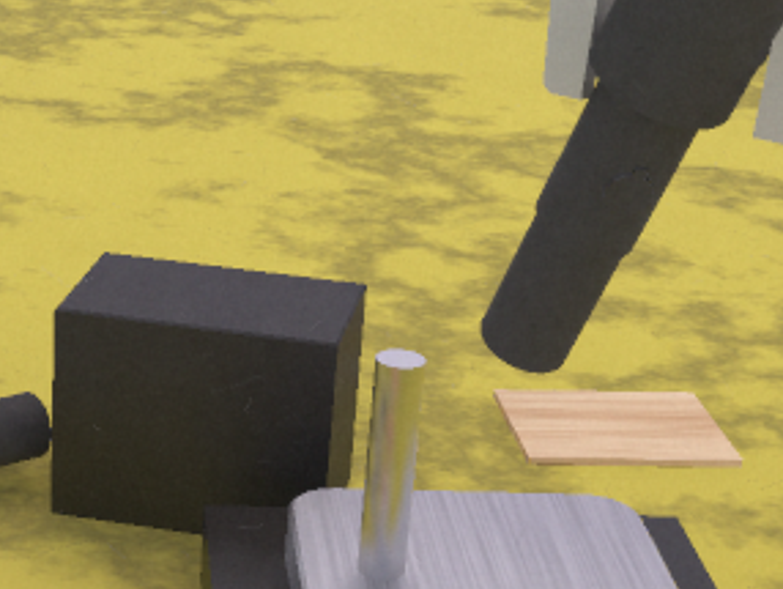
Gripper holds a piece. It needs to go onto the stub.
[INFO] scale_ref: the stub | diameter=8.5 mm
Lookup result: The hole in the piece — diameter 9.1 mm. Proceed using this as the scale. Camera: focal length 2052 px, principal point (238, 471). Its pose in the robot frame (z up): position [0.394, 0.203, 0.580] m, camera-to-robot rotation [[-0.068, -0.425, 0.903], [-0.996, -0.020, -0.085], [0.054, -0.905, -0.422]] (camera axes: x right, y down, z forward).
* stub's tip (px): (400, 358)
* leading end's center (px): (522, 342)
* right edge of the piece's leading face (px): (565, 357)
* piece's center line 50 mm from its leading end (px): (657, 87)
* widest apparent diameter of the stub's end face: 50 px
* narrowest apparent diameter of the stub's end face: 18 px
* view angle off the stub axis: 69°
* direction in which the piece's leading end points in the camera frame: [-0.29, 0.69, 0.67]
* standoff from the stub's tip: 11.0 mm
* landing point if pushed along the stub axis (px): (514, 406)
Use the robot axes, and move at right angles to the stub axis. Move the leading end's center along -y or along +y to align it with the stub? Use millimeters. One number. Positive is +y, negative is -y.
15.8
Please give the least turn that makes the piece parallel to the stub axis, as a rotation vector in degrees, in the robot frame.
[-13, 19, 0]
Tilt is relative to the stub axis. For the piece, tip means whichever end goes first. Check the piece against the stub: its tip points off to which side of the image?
Left
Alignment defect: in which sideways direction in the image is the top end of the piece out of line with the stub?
Right
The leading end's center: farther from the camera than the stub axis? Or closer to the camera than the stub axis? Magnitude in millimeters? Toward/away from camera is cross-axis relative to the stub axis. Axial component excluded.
closer, 15.7 mm
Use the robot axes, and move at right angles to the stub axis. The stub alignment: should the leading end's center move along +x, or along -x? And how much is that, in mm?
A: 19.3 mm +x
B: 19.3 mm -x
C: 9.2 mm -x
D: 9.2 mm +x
A
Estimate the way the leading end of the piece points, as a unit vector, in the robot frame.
[0.33, 0.22, -0.92]
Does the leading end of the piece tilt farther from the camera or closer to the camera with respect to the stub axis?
farther
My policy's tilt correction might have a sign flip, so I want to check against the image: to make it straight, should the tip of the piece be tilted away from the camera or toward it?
The tip should be tilted toward the camera.
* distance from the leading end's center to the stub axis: 25.0 mm
